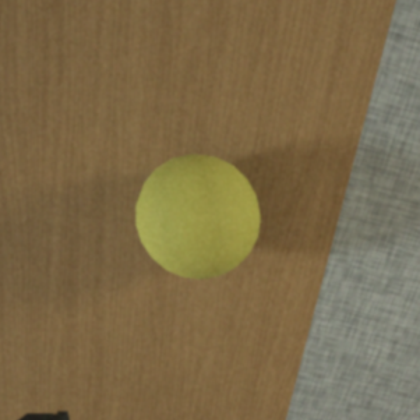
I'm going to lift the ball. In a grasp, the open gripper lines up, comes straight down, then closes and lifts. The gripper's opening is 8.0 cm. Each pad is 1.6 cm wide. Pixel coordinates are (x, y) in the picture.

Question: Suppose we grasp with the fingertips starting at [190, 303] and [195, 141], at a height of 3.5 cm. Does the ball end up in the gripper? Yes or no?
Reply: Yes
